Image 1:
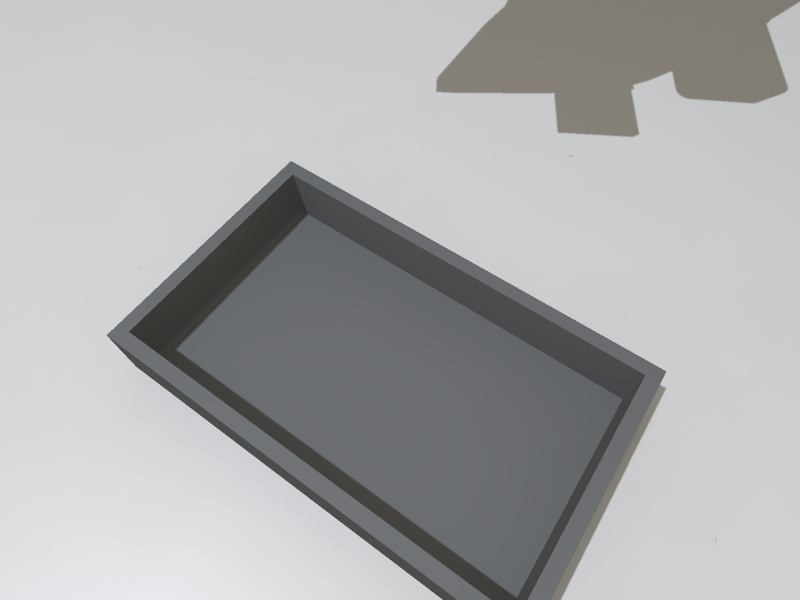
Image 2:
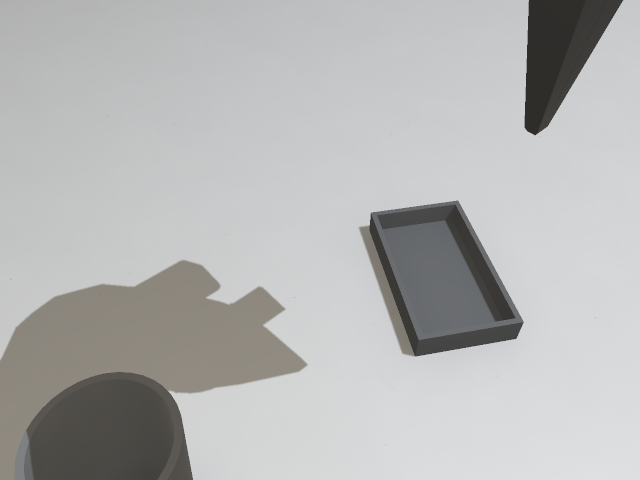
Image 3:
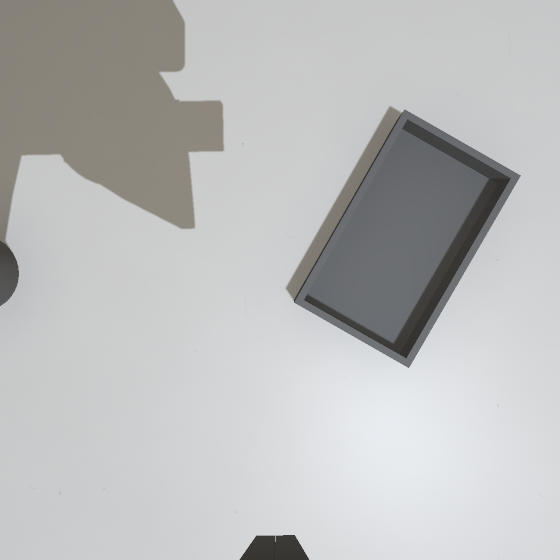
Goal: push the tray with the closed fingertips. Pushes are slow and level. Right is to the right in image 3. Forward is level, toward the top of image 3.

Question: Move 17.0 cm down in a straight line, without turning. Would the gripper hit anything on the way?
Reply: No.
